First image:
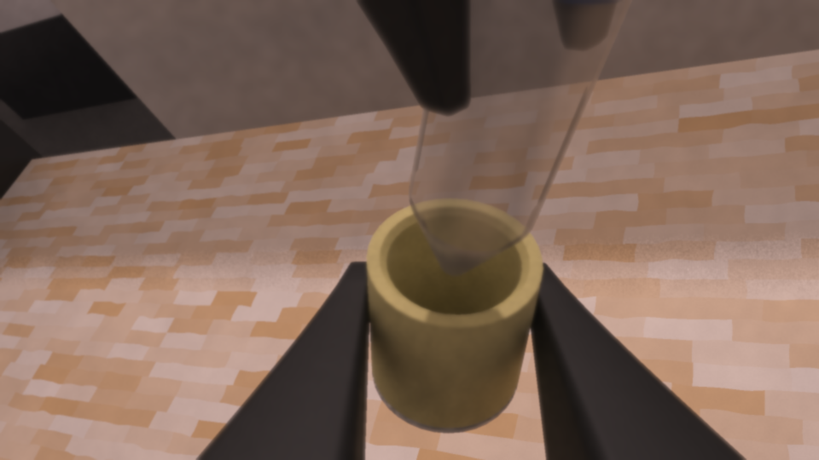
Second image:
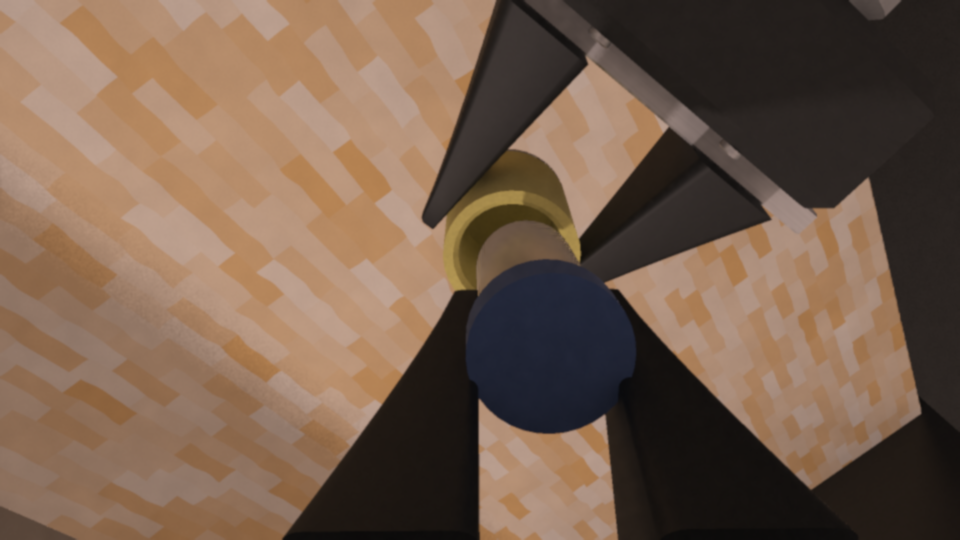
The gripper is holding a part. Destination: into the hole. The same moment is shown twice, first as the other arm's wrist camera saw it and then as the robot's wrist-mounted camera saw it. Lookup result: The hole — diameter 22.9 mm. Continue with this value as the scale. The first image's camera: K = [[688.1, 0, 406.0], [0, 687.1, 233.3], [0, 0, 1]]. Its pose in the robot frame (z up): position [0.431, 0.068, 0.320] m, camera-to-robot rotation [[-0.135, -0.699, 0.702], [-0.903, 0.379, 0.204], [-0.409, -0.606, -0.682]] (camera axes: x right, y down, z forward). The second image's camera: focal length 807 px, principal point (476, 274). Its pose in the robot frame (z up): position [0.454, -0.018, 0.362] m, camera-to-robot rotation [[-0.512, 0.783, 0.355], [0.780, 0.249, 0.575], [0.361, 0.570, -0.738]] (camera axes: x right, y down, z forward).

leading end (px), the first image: (454, 263)
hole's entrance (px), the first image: (454, 257)
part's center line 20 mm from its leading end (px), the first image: (477, 184)
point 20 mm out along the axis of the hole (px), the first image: (462, 164)
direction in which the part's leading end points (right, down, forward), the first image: [-0.11, 0.59, 0.80]
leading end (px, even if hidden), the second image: (520, 250)
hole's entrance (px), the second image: (511, 256)
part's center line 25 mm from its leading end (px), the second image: (528, 279)
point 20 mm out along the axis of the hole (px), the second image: (515, 296)
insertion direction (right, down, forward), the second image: [0.00, -0.41, 0.91]
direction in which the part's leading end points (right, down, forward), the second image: [-0.01, -0.24, 0.97]
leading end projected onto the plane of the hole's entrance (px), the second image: (519, 248)
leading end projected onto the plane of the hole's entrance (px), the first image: (453, 268)
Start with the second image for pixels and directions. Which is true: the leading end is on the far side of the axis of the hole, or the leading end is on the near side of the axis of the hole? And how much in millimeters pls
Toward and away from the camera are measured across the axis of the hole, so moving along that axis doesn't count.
1.6 mm to the near side
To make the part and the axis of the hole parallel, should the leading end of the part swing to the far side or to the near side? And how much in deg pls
10° to the near side
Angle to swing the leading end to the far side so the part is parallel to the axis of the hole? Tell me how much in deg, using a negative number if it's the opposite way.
-10
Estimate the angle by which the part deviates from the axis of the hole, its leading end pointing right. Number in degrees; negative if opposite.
-2
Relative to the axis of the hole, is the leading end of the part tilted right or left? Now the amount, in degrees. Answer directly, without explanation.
2° left
